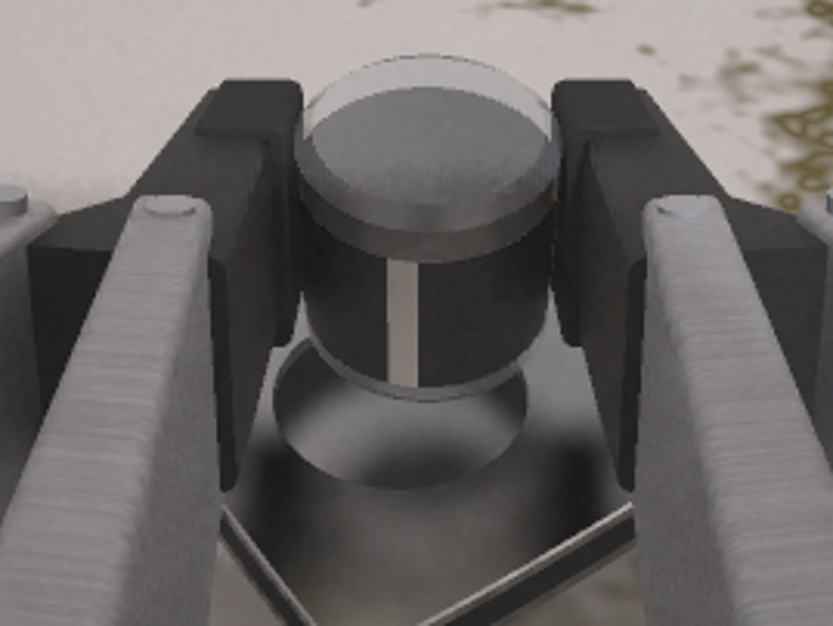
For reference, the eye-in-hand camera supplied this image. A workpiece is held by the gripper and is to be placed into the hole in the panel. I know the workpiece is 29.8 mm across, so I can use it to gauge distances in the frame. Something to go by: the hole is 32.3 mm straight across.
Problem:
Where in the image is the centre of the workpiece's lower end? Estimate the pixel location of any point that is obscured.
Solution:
(426, 320)
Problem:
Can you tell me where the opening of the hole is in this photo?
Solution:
(400, 393)
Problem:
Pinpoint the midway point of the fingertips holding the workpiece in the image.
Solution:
(427, 184)
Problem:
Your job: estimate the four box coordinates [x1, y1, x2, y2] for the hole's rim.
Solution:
[273, 309, 528, 488]
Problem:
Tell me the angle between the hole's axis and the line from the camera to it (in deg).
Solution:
43°
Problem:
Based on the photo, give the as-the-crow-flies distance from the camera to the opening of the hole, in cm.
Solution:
17.5 cm
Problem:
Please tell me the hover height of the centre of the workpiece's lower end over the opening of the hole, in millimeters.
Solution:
9.2 mm
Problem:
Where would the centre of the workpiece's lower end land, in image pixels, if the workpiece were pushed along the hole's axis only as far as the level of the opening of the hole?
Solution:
(426, 369)
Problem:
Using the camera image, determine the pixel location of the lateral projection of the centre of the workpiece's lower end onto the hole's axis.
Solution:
(399, 343)
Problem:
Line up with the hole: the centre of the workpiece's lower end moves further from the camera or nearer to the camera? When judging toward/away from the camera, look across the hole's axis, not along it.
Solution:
Nearer
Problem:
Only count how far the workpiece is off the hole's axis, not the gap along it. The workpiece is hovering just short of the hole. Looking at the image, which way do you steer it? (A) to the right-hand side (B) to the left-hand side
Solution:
B
